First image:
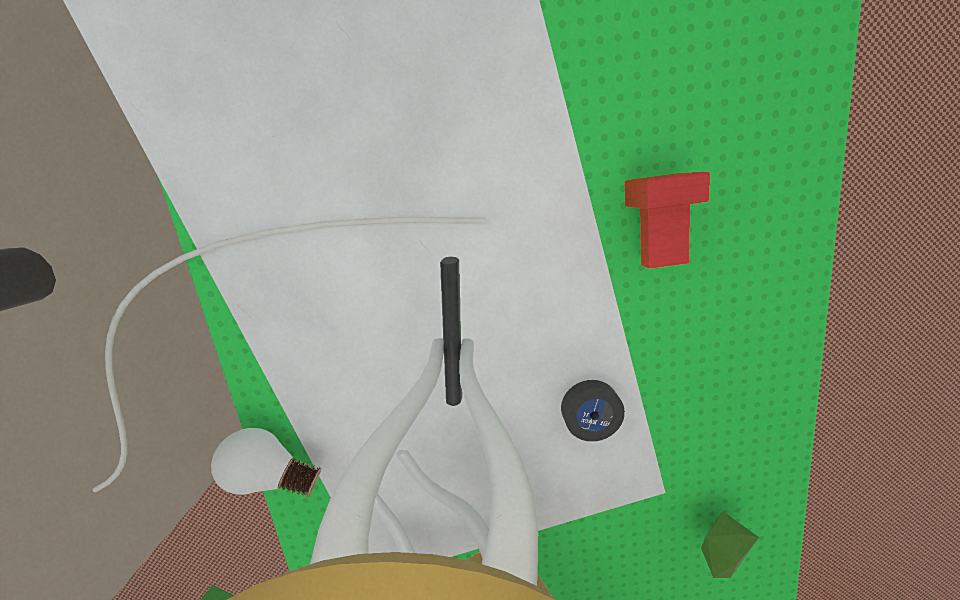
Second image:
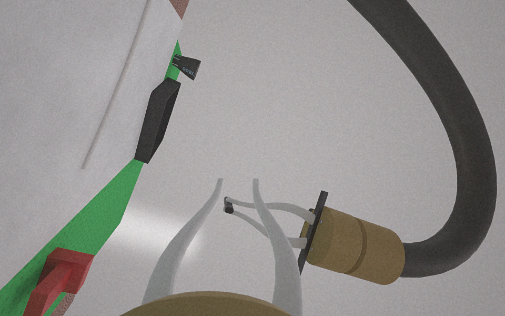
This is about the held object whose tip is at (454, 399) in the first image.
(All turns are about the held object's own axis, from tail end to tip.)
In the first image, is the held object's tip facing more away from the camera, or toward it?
away
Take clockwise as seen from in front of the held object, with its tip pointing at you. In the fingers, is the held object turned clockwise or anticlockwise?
anticlockwise
